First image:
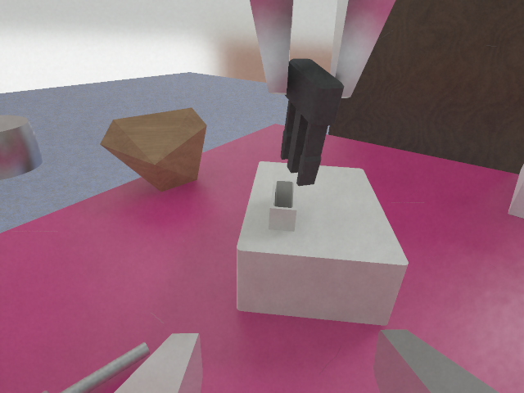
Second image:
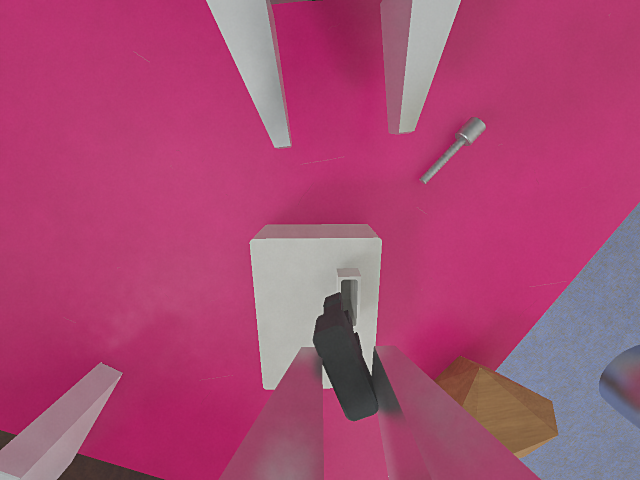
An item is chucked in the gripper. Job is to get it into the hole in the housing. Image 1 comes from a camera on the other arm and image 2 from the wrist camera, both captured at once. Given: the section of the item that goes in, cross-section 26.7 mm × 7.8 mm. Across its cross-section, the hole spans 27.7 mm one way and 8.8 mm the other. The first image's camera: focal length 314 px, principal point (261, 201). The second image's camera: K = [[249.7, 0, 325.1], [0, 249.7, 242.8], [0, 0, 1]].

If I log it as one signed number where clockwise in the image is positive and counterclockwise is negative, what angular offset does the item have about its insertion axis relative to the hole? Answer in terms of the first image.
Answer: -23°

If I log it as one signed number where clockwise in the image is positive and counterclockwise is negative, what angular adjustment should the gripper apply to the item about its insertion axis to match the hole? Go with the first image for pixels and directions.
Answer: 23°

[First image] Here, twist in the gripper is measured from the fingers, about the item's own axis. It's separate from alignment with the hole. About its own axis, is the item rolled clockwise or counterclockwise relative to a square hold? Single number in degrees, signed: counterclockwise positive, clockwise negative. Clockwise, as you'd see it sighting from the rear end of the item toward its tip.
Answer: 22

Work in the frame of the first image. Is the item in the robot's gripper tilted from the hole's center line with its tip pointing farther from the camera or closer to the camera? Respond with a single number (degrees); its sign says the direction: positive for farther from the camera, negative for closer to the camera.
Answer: 11

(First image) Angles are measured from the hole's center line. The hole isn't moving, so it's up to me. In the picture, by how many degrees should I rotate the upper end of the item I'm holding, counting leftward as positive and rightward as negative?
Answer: 4°

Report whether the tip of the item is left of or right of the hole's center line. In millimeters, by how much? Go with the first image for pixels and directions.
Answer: 4.7 mm right
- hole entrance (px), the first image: (284, 193)
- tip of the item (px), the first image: (296, 169)
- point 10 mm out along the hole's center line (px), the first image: (285, 174)
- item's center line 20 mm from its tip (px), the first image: (303, 130)
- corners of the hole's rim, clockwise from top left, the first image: (276, 180), (293, 181), (293, 208), (273, 206)
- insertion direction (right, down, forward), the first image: [-0.04, 0.87, 0.49]
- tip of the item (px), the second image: (342, 317)
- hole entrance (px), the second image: (349, 303)
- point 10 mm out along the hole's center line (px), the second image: (351, 314)
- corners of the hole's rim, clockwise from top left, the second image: (341, 279), (358, 279), (356, 326), (340, 326)
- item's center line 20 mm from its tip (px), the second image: (343, 337)
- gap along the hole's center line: 12.7 mm
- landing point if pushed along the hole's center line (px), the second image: (340, 303)
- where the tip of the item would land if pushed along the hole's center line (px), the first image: (293, 194)
